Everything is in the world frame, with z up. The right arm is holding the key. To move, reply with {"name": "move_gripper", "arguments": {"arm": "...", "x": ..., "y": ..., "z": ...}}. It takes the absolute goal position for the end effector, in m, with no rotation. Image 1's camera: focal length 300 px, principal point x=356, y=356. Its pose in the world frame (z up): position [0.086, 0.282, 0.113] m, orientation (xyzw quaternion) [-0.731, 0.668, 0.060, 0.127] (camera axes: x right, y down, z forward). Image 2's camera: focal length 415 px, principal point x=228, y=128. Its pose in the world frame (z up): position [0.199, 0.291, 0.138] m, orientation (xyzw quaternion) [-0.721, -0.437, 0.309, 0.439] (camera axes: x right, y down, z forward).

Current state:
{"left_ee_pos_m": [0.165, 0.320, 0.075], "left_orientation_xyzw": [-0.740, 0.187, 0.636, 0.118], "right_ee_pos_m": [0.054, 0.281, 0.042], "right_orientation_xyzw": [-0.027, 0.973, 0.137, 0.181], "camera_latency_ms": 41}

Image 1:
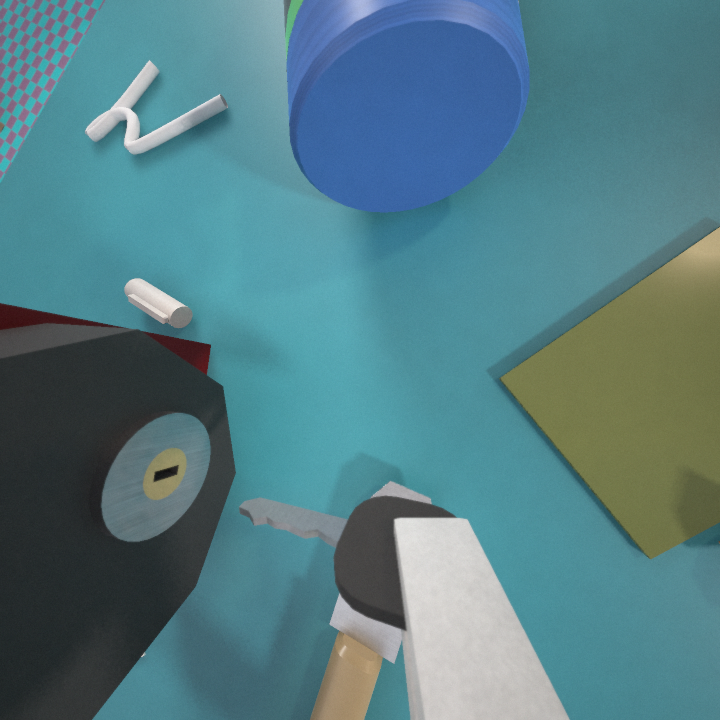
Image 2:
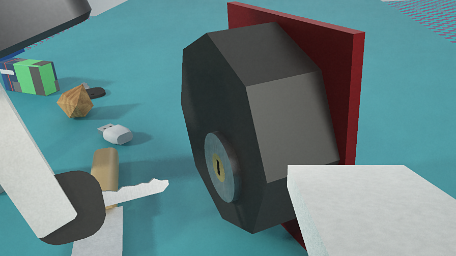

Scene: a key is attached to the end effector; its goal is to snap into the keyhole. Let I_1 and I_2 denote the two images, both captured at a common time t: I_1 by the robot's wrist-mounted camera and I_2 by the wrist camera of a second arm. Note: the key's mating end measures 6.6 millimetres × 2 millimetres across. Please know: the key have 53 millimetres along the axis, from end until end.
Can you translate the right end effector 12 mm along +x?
{"name": "move_gripper", "arguments": {"arm": "right", "x": 0.066, "y": 0.281, "z": 0.042}}
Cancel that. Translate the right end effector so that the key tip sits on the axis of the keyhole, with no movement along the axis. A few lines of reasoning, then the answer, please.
Now at [0.054, 0.281, 0.042]
Move by [0.005, 0.000, 0.003]
x: 0.054 + 0.005 = 0.059
y: 0.281 + 0.000 = 0.281
z: 0.042 + 0.003 = 0.045
=> {"name": "move_gripper", "arguments": {"arm": "right", "x": 0.059, "y": 0.281, "z": 0.045}}
